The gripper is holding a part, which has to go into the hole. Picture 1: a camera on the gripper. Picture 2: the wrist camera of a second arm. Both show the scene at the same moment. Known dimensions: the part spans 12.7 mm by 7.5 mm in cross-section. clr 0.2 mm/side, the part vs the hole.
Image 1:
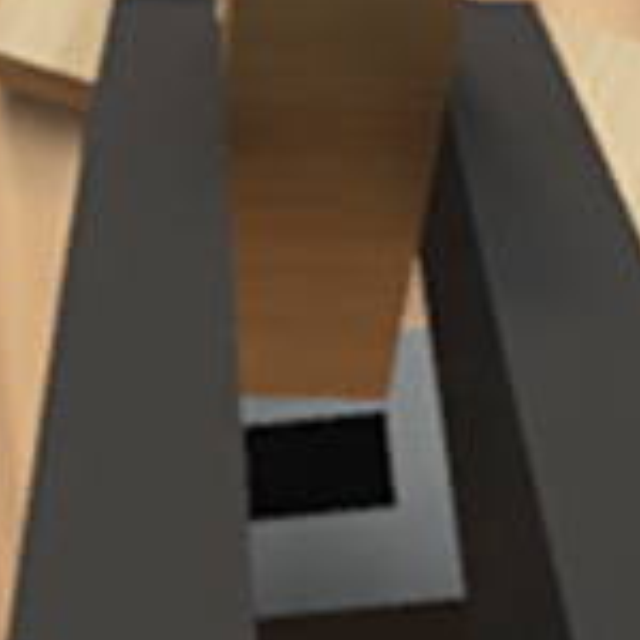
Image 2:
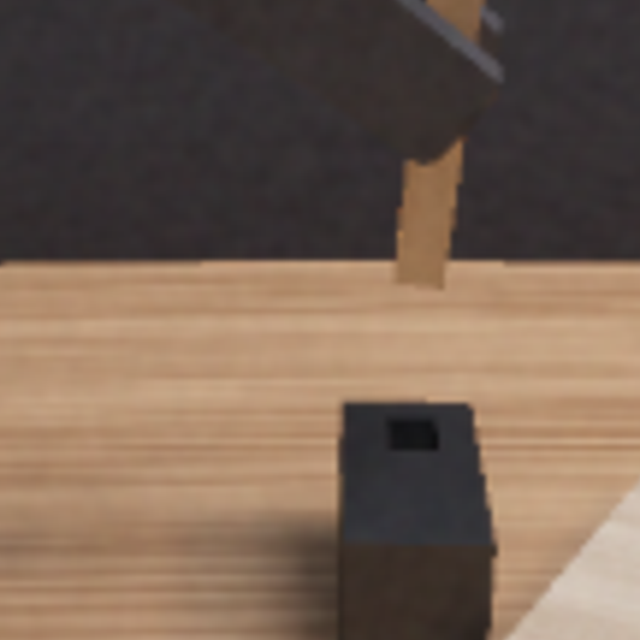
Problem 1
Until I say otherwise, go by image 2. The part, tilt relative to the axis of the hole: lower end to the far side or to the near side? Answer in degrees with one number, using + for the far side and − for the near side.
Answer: 9
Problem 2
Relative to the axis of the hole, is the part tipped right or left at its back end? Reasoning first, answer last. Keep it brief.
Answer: Lower end at (419, 266)
30 mm back along its center line: (443, 83)
If it were straight, that would be at (425, 72)
The difference has a component of 18.2 px right
At about 6.94 px/mm, that's 18.2 / 6.94 = 2.6 mm
Its back end leans asin(2.6 / 30) = 5° that way, so its lower end points left
Answer: right
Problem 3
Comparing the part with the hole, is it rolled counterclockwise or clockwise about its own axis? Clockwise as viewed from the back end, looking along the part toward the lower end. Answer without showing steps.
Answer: clockwise
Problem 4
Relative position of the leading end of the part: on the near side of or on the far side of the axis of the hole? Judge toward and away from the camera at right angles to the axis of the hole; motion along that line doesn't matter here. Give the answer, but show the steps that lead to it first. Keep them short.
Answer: Image 2: lower end at (419, 266), hole at (412, 434)
Image 1: lower end at (294, 348), hole at (308, 466)
Let g be the gap along the axis, d the offset away from image 2's camera, and s the offset to the right in image 2
s ≈ 0.0 mm
In image 2 it looks 25.1 mm out along the axis: 0.92 g + 0.4 d = 25.1
In image 1 it looks 1.6 mm across the axis (right is positive): -0.96 d + 0.26 s = 1.6
Solving: g = 28.0 mm, d = -1.7 mm
Answer: near side
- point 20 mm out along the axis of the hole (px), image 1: (282, 386)
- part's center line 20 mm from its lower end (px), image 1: (310, 220)
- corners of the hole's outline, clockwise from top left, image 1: (220, 426), (386, 409), (398, 508), (229, 525)
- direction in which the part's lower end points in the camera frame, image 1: [0.02, 0.56, 0.82]
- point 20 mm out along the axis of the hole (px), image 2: (417, 313)
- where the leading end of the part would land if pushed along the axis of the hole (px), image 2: (412, 438)
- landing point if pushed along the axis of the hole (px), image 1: (329, 465)
